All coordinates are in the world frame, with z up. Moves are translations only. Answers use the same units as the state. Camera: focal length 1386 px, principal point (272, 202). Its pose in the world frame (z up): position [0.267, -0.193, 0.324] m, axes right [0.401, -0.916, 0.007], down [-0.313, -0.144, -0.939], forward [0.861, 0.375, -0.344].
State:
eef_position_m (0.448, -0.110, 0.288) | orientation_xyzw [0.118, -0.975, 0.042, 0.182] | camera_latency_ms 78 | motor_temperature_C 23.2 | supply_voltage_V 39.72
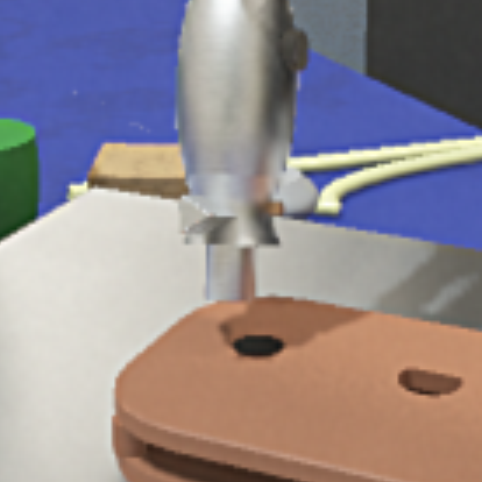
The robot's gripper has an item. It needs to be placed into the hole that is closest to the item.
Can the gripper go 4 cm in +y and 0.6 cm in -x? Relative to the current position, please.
(-0.006, 0.040, 0.000)
